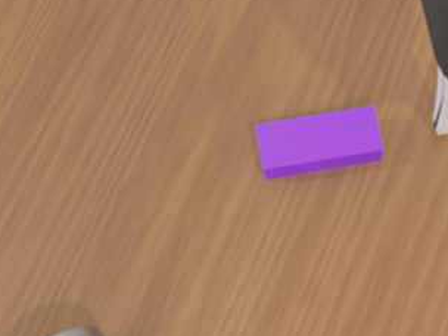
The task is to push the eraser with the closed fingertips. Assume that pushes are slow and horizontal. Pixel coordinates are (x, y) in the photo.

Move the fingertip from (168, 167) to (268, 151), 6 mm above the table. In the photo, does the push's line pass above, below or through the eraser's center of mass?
Through it

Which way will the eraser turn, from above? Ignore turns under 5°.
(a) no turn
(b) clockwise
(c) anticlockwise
a
